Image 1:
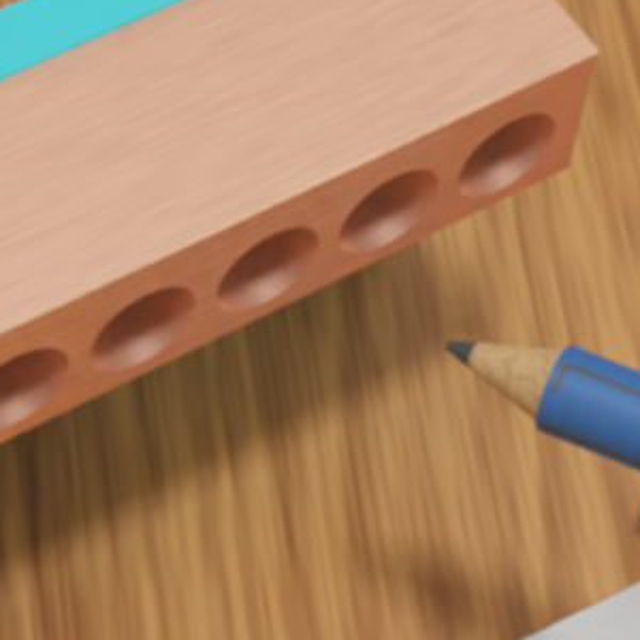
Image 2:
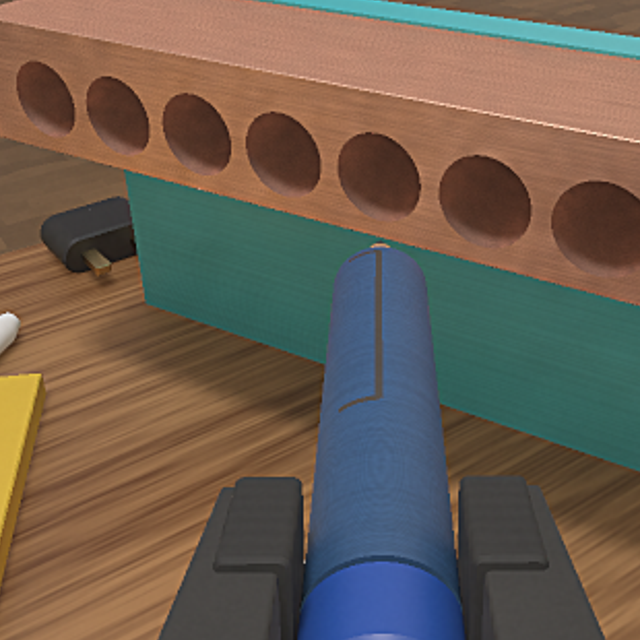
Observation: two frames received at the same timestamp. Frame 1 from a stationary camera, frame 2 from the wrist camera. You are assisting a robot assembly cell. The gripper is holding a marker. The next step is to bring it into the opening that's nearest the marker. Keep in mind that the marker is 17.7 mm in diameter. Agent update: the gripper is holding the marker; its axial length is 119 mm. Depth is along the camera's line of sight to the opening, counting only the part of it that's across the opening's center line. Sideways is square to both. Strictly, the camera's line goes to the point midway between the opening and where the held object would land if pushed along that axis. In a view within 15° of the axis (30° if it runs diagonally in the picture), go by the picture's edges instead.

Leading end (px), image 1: (447, 344)
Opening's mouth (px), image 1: (388, 211)
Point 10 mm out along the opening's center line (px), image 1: (416, 247)
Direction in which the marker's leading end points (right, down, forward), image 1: [-0.87, -0.33, 0.38]
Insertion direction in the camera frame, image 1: [-0.51, -0.69, 0.52]
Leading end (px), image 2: (380, 244)
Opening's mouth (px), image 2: (484, 202)
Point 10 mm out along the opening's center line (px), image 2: (465, 220)
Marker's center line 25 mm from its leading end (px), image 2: (380, 295)
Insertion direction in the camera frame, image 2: [0.49, -0.44, 0.76]
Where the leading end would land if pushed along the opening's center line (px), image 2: (449, 183)
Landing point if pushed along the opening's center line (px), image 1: (352, 221)

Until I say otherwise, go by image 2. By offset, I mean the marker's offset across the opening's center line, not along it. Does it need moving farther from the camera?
No.

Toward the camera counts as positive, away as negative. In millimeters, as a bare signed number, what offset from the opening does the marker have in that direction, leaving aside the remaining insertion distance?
-3.7

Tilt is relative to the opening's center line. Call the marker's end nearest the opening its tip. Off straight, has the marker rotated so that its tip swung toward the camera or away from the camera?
Away from the camera

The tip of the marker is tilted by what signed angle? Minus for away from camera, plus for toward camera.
-26°

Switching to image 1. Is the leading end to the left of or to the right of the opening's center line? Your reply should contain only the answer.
Left

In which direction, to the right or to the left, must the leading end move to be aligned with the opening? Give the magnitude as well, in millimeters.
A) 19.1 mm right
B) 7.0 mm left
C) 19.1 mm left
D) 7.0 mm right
D

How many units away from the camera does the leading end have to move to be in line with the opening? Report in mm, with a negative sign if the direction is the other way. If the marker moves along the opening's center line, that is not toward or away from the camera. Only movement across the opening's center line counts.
6.5
